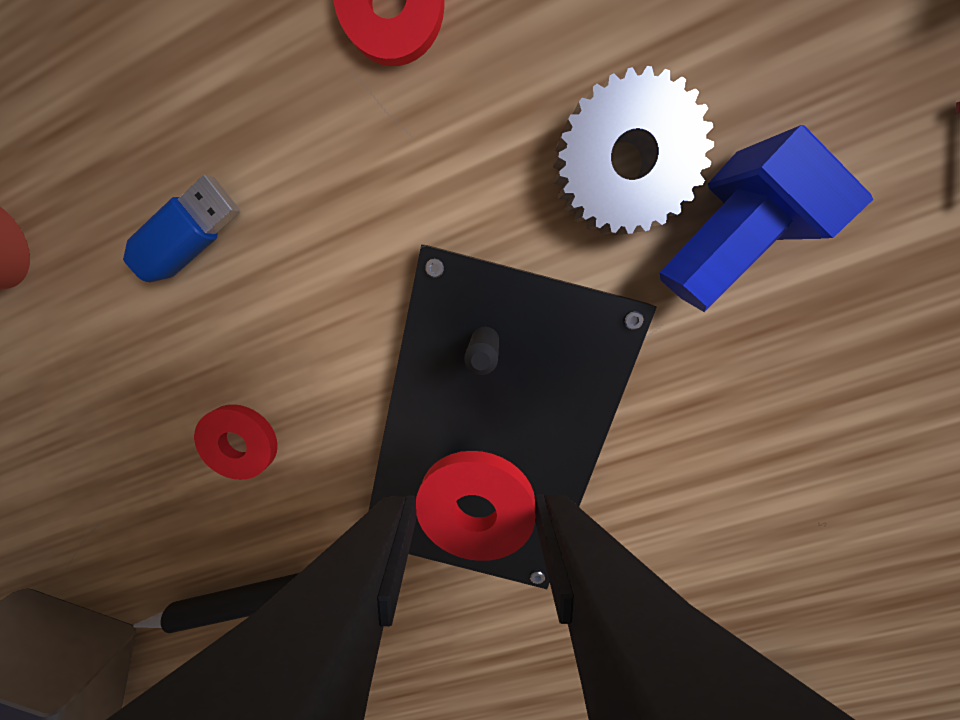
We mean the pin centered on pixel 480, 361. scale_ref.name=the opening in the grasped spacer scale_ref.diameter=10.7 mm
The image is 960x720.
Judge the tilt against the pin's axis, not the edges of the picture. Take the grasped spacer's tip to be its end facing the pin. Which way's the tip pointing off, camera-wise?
Toward the camera.

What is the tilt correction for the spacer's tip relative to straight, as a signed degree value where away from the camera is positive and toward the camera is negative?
+3.6°

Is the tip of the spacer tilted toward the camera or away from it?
toward

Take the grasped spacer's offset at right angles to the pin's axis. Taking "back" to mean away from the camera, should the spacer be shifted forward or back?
forward

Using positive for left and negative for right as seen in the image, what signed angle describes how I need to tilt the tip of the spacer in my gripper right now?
3.2°

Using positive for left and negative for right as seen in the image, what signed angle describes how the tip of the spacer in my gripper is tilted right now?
-3.2°

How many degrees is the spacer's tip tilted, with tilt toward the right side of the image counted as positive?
3.2°
